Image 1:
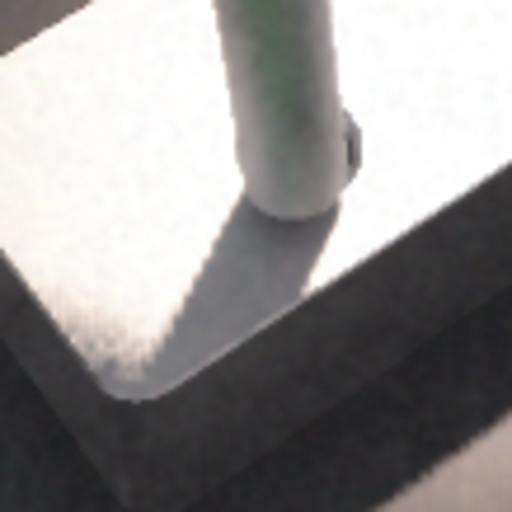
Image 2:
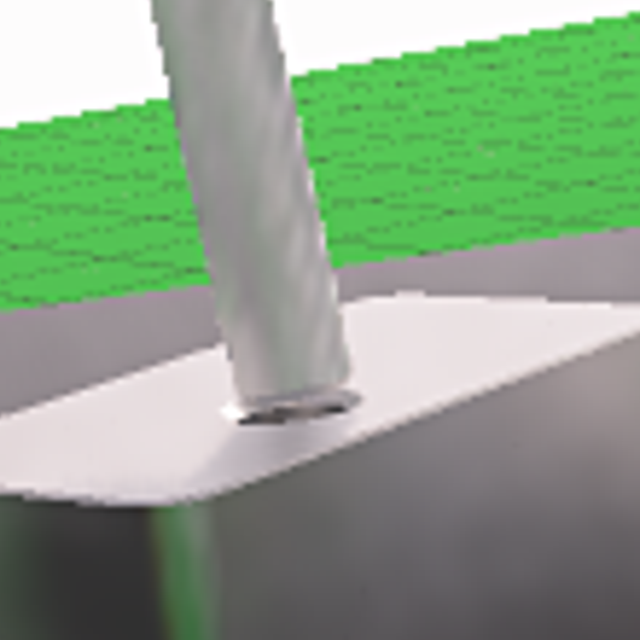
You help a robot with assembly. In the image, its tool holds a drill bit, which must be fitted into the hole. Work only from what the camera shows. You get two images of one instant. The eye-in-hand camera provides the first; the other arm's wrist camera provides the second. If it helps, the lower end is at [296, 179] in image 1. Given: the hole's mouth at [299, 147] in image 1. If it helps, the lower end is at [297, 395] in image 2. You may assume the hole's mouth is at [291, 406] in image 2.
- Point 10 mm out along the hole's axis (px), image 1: [299, 86]
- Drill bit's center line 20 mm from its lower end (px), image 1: [275, 23]
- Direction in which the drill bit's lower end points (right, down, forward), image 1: [0.05, 0.58, 0.81]
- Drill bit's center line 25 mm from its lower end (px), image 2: [220, 47]
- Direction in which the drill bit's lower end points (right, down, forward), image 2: [0.20, 0.97, 0.14]
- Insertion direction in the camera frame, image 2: [0.09, 0.97, 0.24]
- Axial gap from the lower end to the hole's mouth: 1.5 mm
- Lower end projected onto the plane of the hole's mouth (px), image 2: [300, 416]
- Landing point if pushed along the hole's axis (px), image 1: [296, 188]

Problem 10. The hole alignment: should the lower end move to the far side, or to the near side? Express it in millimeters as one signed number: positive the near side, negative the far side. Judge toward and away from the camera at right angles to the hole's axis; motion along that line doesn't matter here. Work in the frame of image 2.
-3.6

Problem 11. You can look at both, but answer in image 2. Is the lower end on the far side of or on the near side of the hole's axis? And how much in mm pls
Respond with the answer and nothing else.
Near side, 3.6 mm

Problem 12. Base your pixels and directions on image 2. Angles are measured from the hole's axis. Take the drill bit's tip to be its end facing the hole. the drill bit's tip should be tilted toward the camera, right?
no

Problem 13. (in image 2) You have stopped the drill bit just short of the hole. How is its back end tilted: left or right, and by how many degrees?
Left, 6°

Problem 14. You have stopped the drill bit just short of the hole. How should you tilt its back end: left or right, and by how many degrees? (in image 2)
Right, 6°
